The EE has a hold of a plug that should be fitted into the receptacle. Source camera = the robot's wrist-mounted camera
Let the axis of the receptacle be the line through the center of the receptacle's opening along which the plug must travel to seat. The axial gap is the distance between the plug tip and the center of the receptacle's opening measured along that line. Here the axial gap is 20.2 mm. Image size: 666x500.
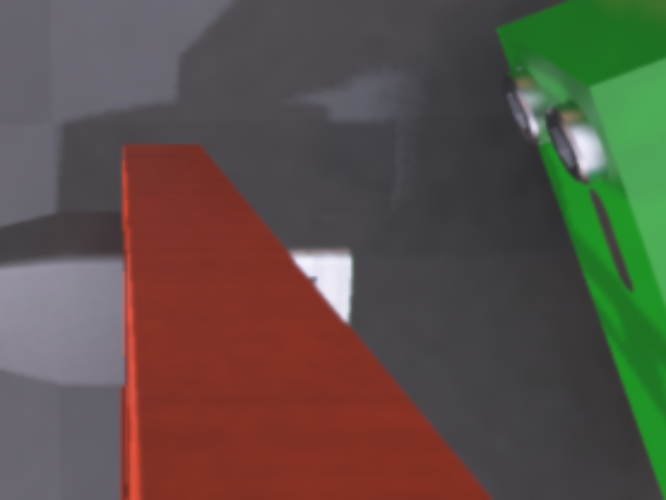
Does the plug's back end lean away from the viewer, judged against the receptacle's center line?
no
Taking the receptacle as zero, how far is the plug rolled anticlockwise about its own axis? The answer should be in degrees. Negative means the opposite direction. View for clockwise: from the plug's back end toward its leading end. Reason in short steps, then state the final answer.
Across its leading end, its midline runs from x=344, y=342 to x=351, y=248
Matched to the receptacle, that would run from x=346, y=346 to x=349, y=245
So it's rolled about 8° clockwise
So: -8
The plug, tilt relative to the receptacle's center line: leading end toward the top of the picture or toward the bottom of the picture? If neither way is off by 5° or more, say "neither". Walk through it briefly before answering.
Leading end at x=348, y=296
20 mm back along its center line: x=89, y=296
If it were straight, that would be at x=107, y=385
The difference has a component of 87.6 px toward the top of the picture
At about 13.52 px/mm, that's 87.6 / 13.52 = 6.5 mm
Its back end leans asin(6.5 / 20) = 19° that way, so its leading end points toward the bottom of the picture
So: down
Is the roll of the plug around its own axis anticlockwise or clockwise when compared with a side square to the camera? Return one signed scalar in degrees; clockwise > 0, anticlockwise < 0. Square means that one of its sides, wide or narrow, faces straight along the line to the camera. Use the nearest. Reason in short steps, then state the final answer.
Across its leading end, its midline runs from x=344, y=342 to x=351, y=248
Square to the camera, that would run from x=351, y=352 to x=344, y=241
So it's rolled about 32° clockwise
So: 32
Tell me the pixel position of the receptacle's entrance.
x=611, y=240
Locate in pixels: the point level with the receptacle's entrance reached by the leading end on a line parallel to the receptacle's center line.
x=596, y=203
